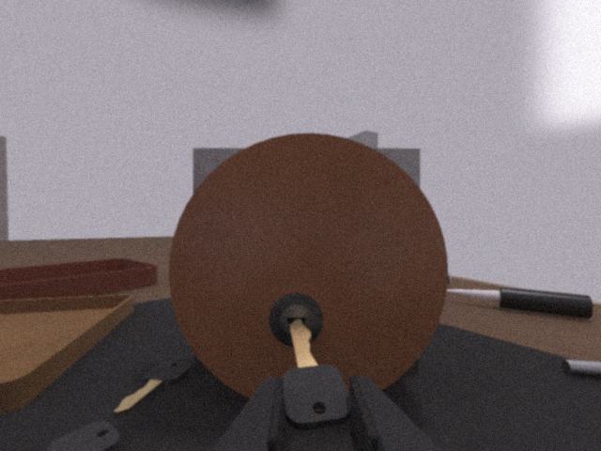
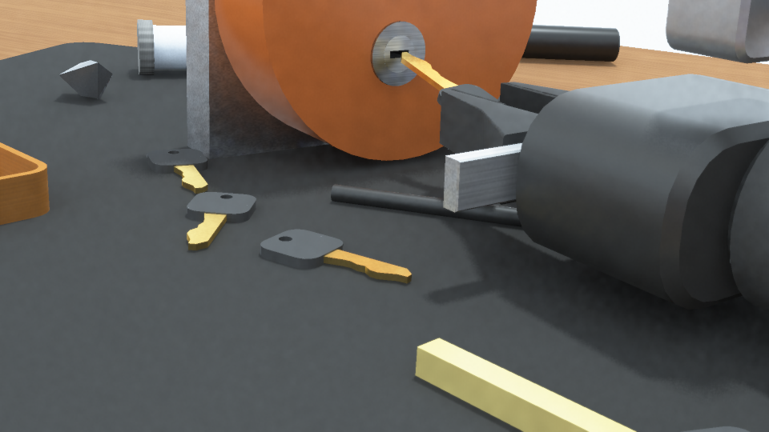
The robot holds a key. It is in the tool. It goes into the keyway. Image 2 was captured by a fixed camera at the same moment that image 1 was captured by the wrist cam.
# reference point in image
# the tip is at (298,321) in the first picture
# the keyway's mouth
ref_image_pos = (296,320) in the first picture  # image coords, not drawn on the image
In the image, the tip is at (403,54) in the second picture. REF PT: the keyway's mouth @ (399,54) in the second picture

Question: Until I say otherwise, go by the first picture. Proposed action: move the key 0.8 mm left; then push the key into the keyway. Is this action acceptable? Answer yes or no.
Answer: No. Tilt the key's tail end 9.1 degrees left and 18.5 degrees toward the camera, pivoting on its tip. Then make that move, and push it straight in.
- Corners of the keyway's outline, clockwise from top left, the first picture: (286,317), (305,317), (305,323), (286,323)
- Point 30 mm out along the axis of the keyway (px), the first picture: (295,351)
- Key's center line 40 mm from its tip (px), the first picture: (317,406)
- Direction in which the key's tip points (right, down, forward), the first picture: [-0.16, -0.34, 0.93]
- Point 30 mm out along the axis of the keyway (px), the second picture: (450,69)
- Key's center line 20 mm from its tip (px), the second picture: (441,81)
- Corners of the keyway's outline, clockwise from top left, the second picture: (390,51), (408,49), (408,57), (389,58)
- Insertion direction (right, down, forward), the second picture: [-0.56, -0.30, 0.77]
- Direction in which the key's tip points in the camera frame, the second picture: [-0.64, -0.55, 0.53]
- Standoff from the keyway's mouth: 1.5 mm
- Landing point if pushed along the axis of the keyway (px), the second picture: (401,53)
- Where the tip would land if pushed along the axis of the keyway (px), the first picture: (298,320)
